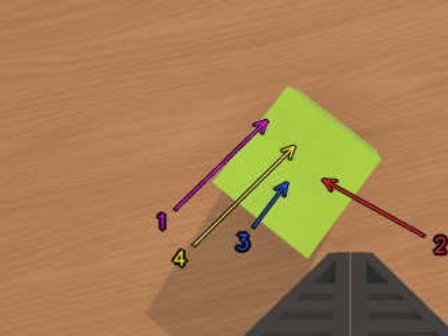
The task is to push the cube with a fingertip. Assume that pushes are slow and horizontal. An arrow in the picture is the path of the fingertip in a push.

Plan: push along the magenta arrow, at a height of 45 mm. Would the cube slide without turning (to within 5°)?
No
